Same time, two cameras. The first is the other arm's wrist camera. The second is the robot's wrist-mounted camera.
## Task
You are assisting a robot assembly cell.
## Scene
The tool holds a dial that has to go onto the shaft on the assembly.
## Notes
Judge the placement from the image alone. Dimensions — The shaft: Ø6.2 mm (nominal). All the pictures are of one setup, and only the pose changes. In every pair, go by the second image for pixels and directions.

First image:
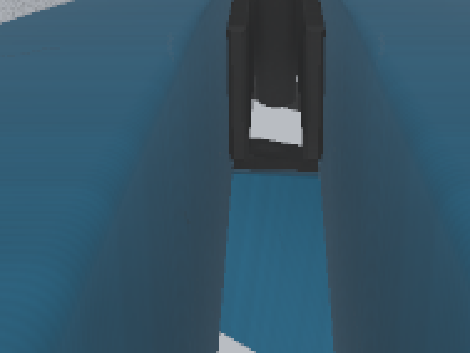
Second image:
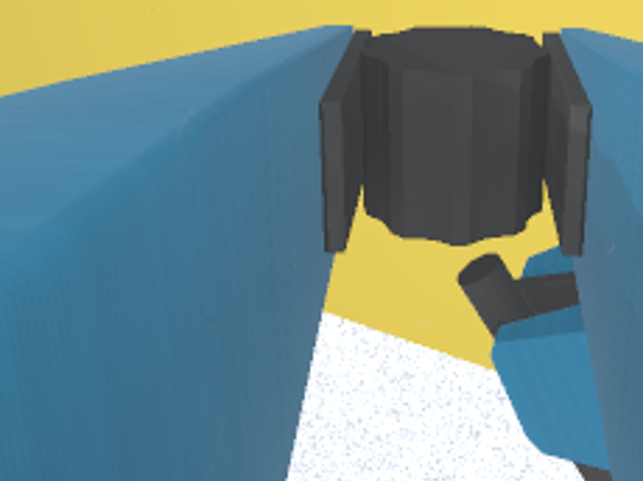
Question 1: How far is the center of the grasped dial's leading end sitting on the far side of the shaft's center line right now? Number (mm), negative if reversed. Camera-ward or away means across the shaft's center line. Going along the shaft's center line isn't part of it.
+0.2
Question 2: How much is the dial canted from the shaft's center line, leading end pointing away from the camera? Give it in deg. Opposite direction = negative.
+10.0

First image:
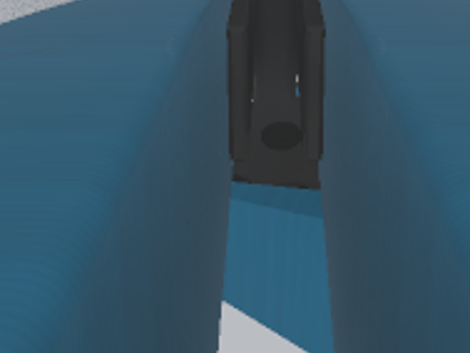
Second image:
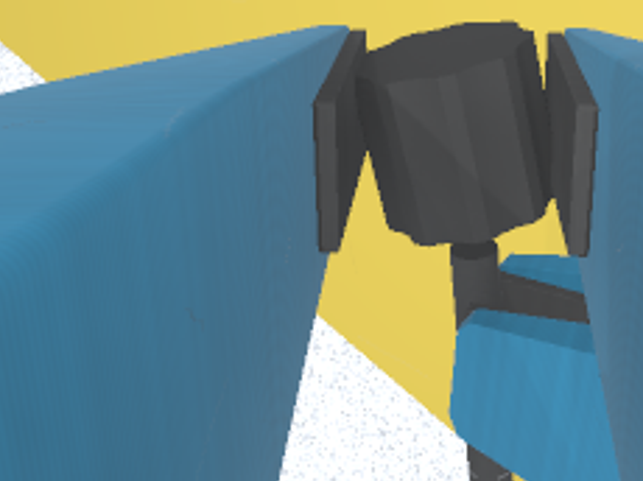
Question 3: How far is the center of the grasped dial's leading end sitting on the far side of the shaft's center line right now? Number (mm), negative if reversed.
-1.1
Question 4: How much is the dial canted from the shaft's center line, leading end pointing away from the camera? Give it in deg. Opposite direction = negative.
+0.1
